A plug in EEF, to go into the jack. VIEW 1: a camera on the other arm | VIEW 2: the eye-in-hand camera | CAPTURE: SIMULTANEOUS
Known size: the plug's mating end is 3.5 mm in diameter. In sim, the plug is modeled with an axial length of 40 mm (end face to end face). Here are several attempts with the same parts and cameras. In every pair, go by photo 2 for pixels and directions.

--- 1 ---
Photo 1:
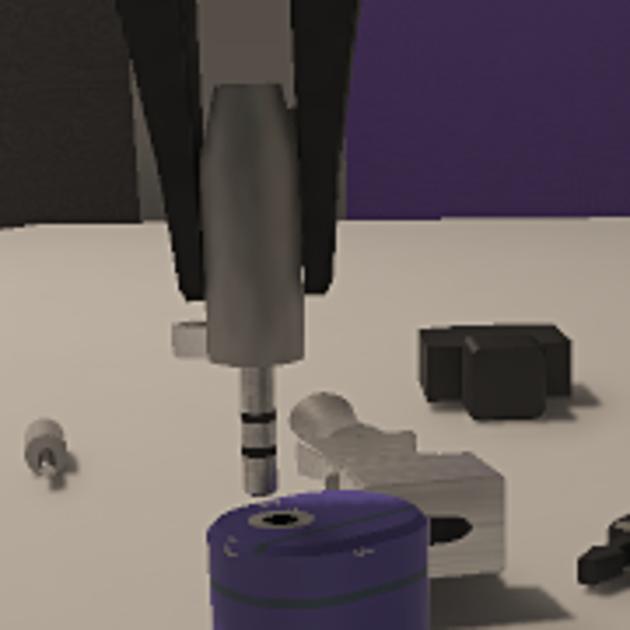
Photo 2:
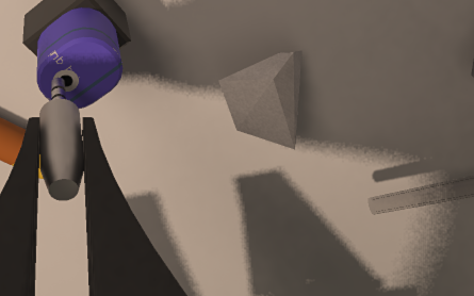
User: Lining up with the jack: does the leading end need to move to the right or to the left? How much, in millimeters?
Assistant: right, 2.0 mm

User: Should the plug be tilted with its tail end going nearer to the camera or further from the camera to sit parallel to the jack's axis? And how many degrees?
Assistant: nearer, 2 deg
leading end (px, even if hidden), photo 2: (57,82)
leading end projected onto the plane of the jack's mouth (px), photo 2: (57,76)

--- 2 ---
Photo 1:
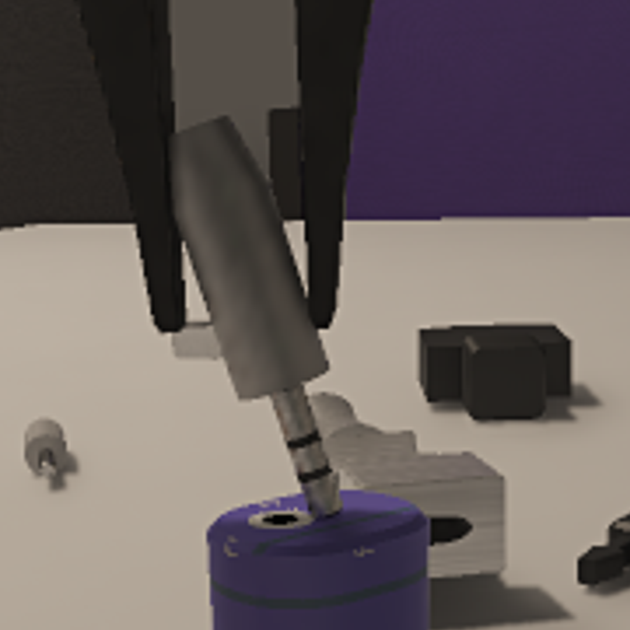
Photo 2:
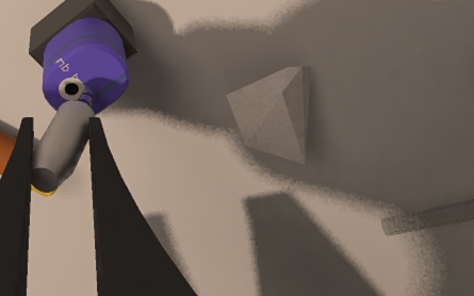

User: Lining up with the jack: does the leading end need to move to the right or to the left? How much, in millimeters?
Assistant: left, 4.8 mm

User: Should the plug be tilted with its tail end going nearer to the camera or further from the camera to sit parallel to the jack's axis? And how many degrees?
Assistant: further, 2 deg
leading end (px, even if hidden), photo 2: (90,90)
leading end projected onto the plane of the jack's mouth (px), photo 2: (90,90)

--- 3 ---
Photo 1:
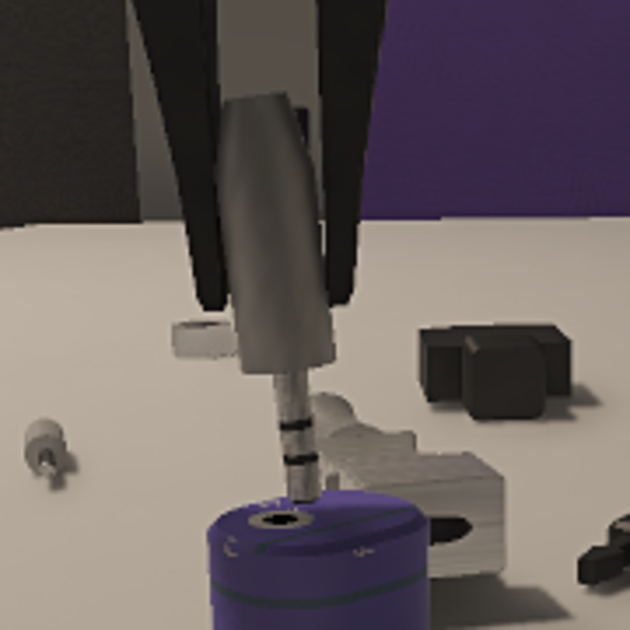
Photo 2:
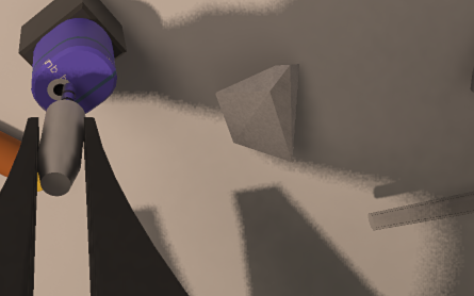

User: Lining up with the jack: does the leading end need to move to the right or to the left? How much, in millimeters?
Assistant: left, 2.5 mm

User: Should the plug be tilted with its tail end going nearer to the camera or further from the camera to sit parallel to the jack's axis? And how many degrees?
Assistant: 0 deg
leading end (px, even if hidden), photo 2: (69,87)
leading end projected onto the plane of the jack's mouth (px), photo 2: (69,84)

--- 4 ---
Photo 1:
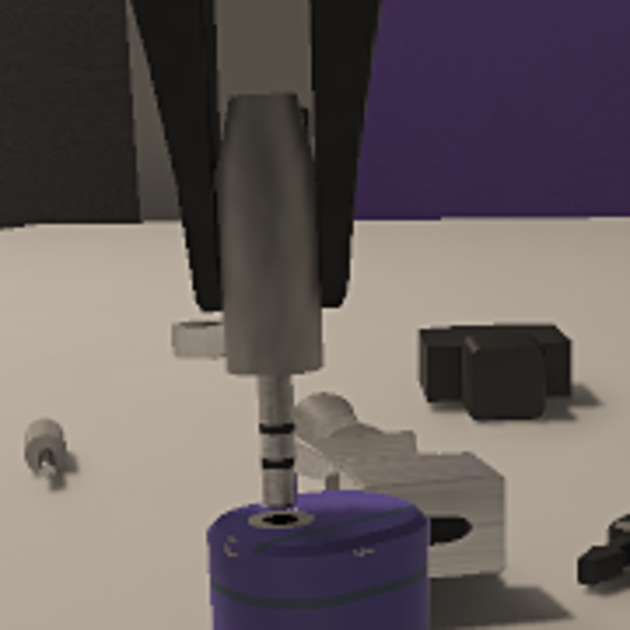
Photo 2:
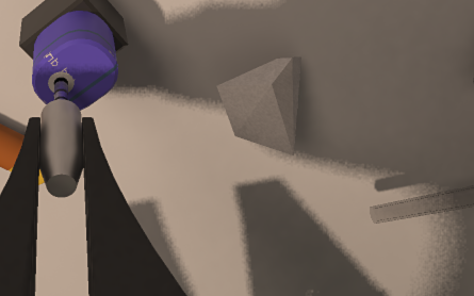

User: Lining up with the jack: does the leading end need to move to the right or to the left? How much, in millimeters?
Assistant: 0.0 mm

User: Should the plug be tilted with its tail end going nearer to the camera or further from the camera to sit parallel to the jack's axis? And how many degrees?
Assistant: 0 deg
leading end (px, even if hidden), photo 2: (61,86)
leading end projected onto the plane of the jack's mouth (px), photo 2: (61,83)

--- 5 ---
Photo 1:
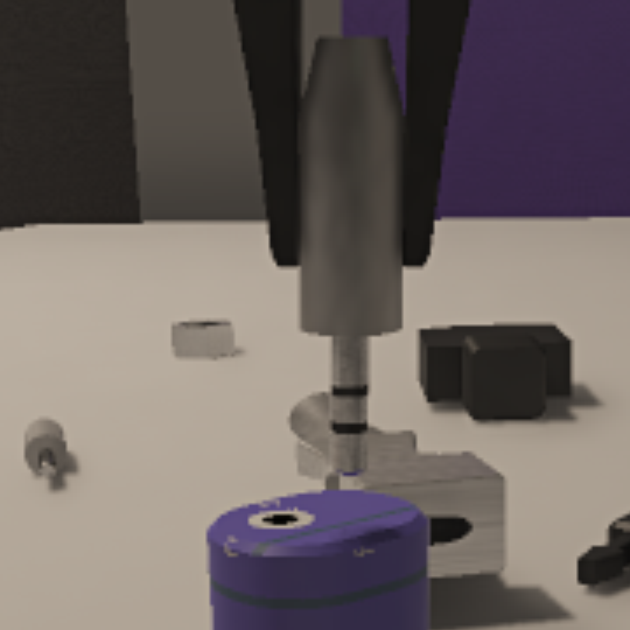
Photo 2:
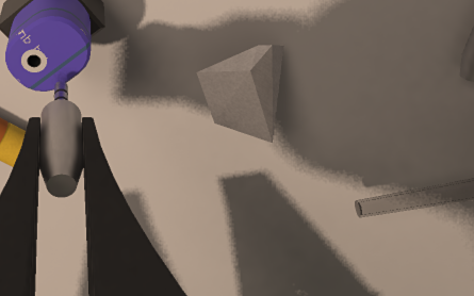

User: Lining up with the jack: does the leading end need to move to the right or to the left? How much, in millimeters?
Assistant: left, 7.6 mm

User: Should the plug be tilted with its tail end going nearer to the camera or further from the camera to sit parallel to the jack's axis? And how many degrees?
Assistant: nearer, 1 deg
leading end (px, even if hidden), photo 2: (61,86)
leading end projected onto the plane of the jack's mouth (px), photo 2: (61,75)

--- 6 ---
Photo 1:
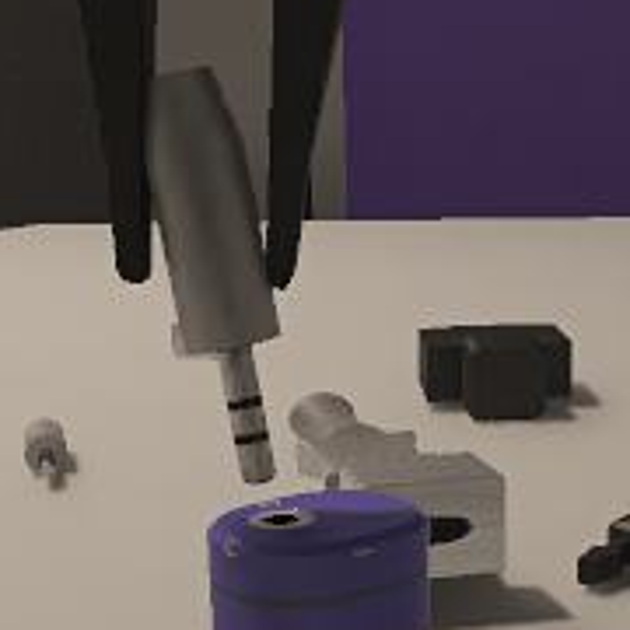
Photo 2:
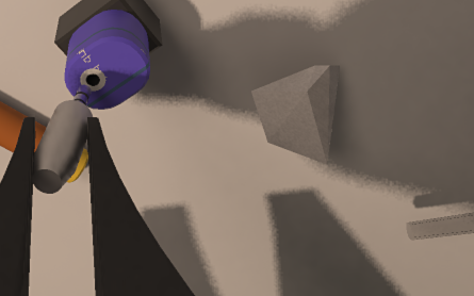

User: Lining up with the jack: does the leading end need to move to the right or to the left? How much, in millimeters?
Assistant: right, 1.8 mm

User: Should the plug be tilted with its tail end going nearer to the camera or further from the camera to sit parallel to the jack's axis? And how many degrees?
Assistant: further, 1 deg
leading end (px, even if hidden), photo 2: (85,89)
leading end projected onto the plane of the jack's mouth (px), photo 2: (85,81)
